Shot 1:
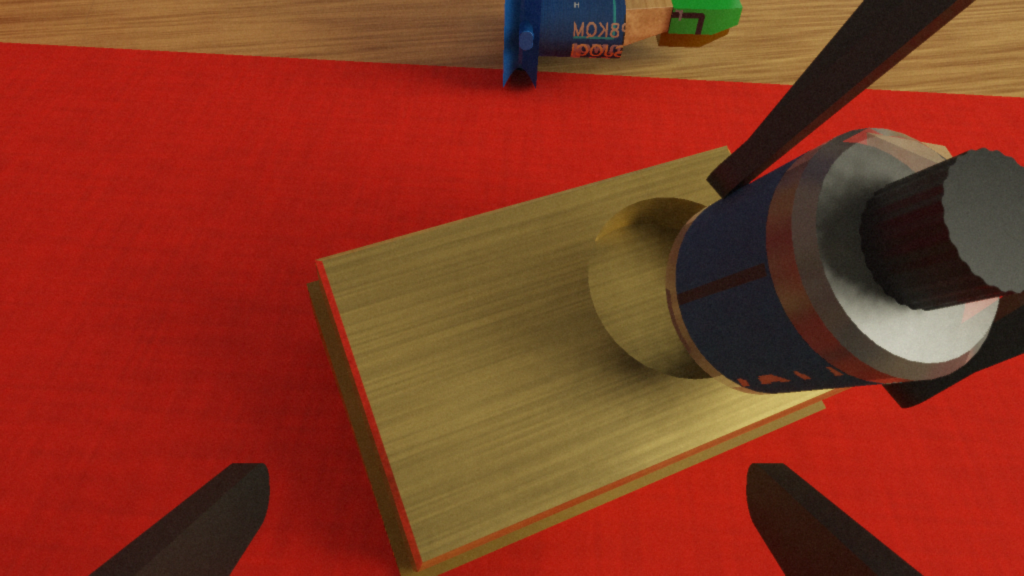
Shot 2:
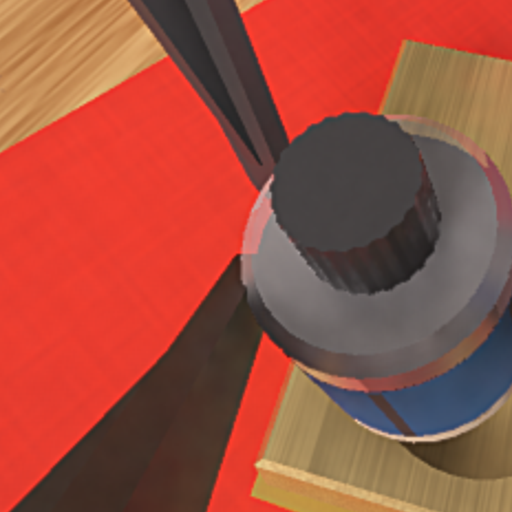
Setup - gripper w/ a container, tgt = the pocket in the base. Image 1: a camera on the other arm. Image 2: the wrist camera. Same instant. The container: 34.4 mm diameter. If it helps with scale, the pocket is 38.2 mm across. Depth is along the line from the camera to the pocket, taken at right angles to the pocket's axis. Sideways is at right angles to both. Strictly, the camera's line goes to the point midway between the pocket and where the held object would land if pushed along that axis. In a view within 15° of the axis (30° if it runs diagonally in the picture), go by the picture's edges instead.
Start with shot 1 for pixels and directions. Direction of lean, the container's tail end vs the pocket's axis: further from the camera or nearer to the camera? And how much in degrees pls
0°
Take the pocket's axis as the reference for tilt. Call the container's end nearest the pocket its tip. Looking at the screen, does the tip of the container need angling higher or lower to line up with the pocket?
Lower
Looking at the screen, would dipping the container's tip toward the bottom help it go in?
Yes
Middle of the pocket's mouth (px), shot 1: [682, 283]
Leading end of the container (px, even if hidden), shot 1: [746, 296]
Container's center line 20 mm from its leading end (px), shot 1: [828, 271]
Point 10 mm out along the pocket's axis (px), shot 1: [704, 263]
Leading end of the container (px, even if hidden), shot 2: [424, 323]
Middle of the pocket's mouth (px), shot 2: [477, 353]
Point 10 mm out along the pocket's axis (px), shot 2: [482, 332]
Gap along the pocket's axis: 13.6 mm
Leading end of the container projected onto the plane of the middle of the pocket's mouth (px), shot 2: [422, 352]
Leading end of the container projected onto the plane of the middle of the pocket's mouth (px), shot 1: [712, 321]
